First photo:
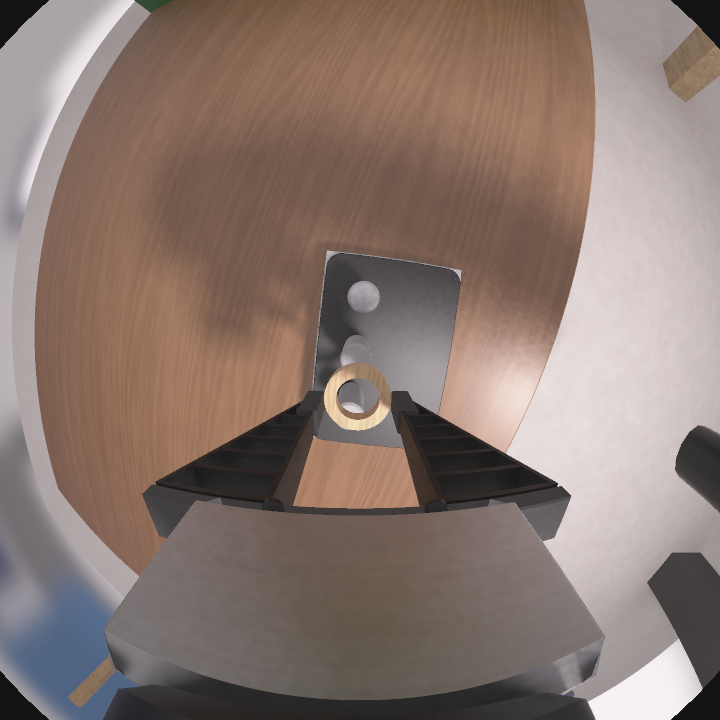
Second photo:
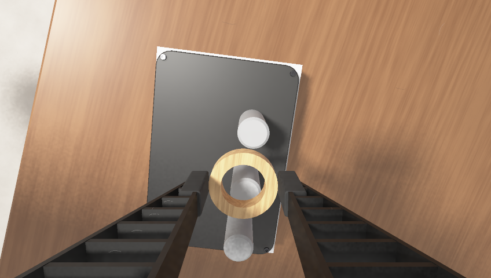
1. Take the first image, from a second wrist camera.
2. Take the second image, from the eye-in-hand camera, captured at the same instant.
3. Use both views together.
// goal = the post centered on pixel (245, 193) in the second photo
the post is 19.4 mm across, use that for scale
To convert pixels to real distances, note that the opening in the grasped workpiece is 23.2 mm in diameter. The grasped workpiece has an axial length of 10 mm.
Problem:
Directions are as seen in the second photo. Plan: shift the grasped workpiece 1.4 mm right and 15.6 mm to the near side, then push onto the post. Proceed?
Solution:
No. That move goes the wrong way. Shift the grasped workpiece 1.4 mm right and 15.6 mm to the far side. Then push it straight on.
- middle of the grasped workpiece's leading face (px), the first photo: (357, 393)
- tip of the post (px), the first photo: (355, 359)
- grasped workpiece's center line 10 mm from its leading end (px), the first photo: (357, 399)
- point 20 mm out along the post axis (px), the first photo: (355, 366)
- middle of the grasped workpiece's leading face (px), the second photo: (243, 180)
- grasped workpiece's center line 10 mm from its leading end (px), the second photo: (243, 186)
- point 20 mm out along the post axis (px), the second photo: (245, 206)
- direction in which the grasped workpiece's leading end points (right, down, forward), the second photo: [0.00, -0.19, 0.98]
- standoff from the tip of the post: 20.4 mm
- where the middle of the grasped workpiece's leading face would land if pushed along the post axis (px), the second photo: (243, 169)
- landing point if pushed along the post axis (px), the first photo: (358, 383)
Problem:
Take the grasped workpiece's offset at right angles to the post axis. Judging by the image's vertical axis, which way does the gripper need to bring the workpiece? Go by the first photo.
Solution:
Up
